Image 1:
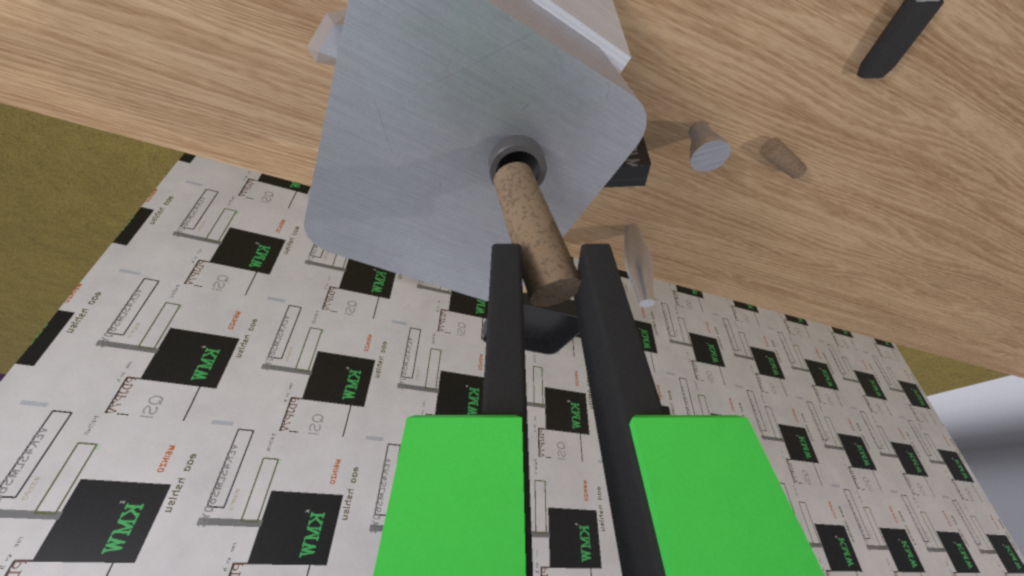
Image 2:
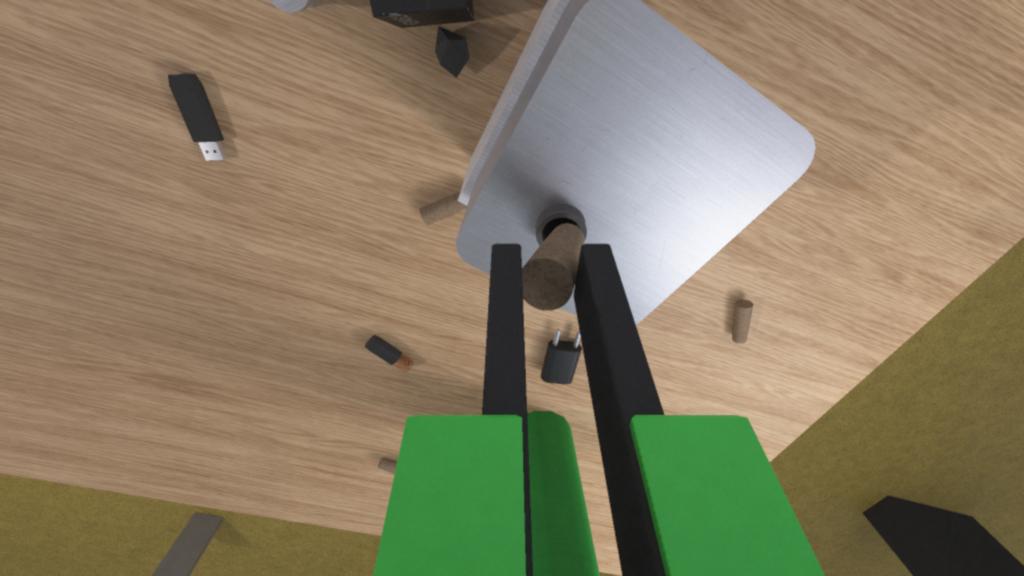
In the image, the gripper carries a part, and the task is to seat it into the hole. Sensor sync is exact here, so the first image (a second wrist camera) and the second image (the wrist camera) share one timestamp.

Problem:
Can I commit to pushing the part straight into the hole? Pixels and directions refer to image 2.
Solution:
No. Swing the part's tail end 9.7° to the right and 16.9° further from the camera, pivoting on its tip. Move the part 1.8 mm to the left and 0.5 mm nearer to the camera. Then push it straight in.
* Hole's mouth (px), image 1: (518, 171)
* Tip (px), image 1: (512, 177)
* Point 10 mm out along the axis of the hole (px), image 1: (520, 190)
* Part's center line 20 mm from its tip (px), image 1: (532, 230)
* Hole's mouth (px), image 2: (561, 234)
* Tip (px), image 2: (567, 240)
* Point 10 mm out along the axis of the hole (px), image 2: (562, 250)
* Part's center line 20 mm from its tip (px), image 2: (557, 259)
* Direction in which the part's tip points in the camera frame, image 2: [0.27, -0.39, 0.88]
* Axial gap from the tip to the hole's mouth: 3.4 mm
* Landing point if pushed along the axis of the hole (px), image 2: (566, 235)
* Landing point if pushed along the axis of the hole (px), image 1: (511, 171)
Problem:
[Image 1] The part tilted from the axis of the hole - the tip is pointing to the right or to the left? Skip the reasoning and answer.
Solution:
Left
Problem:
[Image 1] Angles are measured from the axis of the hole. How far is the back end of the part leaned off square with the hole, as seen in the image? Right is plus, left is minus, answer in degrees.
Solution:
10.3°
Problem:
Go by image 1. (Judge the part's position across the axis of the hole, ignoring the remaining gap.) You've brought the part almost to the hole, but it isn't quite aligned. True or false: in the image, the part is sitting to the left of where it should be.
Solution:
True
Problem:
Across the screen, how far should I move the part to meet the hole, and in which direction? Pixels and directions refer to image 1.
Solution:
1.9 mm to the right
